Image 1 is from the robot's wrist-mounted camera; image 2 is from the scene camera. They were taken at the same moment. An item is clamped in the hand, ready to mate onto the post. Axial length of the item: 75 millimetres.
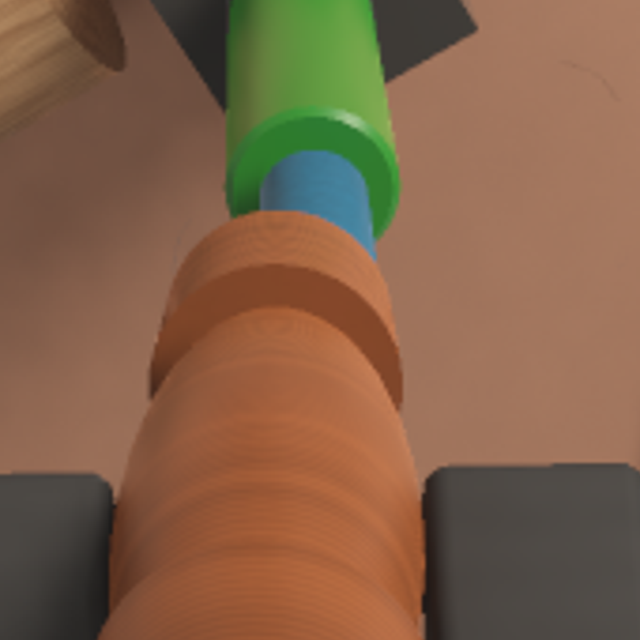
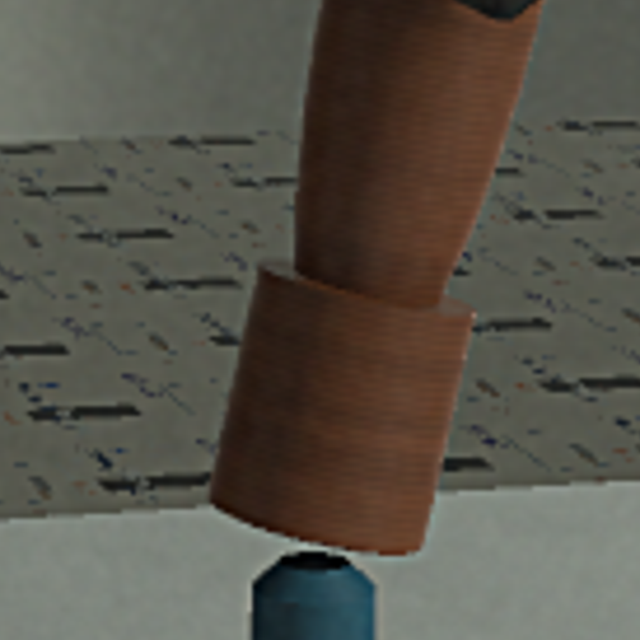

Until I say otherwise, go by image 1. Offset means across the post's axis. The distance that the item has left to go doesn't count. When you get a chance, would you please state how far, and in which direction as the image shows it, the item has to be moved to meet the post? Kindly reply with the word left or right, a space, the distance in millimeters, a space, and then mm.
right 2.8 mm
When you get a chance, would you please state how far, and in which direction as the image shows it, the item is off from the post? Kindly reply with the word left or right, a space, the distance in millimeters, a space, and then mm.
left 2.8 mm
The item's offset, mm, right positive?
-2.8 mm
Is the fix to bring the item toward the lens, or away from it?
Away from the lens, 0.9 mm.
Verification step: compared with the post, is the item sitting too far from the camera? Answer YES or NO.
NO
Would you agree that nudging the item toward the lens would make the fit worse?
Yes
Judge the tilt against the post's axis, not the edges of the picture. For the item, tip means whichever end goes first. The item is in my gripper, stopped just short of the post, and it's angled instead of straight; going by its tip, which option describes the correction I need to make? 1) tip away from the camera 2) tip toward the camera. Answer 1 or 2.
2
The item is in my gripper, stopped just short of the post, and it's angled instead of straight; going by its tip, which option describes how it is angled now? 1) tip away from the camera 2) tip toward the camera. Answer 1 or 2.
1
